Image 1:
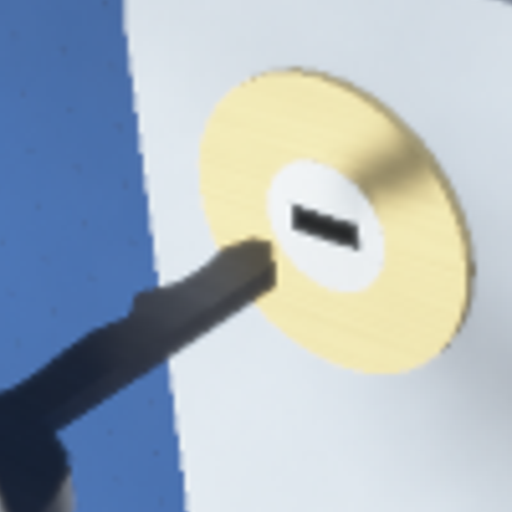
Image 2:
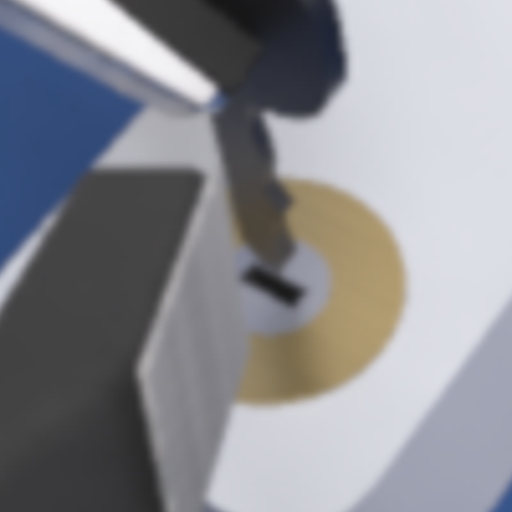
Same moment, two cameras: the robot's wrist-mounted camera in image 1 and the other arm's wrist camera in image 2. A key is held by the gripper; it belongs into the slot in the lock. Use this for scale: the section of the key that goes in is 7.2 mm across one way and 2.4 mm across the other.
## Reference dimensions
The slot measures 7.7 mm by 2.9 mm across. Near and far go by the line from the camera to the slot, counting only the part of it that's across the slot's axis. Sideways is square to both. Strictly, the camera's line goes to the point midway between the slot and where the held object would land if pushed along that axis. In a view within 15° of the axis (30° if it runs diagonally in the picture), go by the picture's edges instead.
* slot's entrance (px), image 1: [325, 226]
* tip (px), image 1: [265, 251]
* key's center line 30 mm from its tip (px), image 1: [30, 403]
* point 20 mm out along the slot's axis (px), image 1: [178, 327]
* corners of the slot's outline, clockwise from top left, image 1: [290, 202], [359, 224], [361, 252], [293, 229]
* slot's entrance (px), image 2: [273, 285]
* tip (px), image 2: [278, 261]
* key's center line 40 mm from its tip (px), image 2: [224, 36]
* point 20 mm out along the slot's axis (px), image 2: [250, 182]
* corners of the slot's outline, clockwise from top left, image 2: [252, 261], [308, 290], [293, 309], [237, 280]
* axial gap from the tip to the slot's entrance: 6 mm
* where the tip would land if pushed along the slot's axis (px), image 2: [284, 293]
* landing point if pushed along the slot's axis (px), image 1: [310, 220]

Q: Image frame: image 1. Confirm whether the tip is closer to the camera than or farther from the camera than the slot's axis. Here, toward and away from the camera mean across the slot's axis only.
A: farther

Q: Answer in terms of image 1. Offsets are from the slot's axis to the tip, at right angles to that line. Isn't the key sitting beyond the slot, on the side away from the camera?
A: Yes

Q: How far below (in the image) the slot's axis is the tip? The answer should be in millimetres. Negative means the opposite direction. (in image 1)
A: -1

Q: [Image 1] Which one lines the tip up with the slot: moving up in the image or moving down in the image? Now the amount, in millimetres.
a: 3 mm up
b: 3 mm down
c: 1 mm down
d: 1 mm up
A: c
